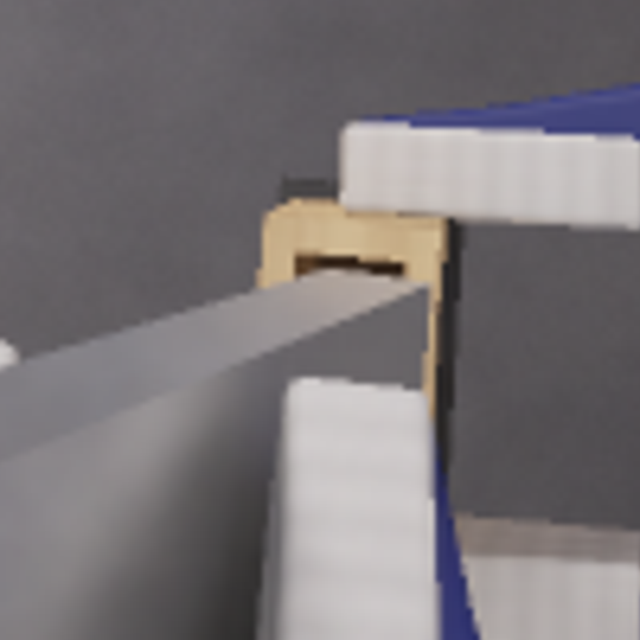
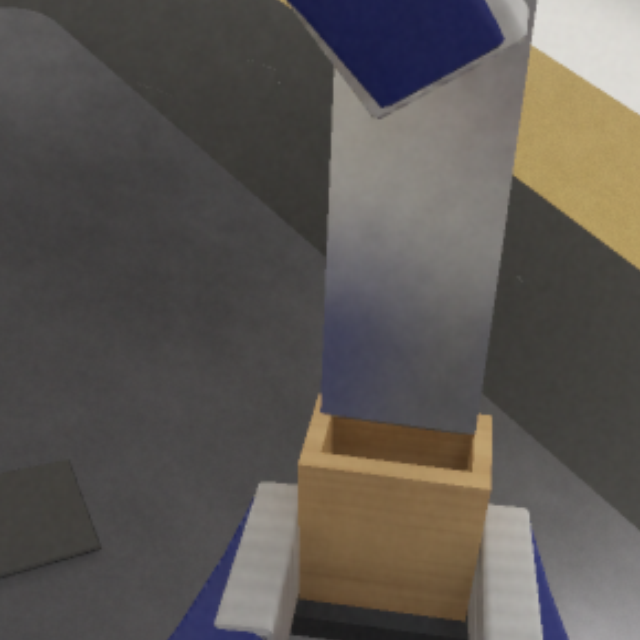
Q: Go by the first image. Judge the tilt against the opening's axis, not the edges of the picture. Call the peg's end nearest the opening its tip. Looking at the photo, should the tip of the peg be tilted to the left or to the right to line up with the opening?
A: To the left.
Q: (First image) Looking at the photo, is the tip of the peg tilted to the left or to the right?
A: To the right.
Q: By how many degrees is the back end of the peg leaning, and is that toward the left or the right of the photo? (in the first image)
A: 8.9°, toward the left.
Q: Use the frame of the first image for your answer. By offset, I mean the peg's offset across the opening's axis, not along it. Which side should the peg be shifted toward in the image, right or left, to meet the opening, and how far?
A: Left, 2.5 mm
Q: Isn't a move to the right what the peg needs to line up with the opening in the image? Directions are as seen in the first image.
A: No
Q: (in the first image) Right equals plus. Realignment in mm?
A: -2.5 mm
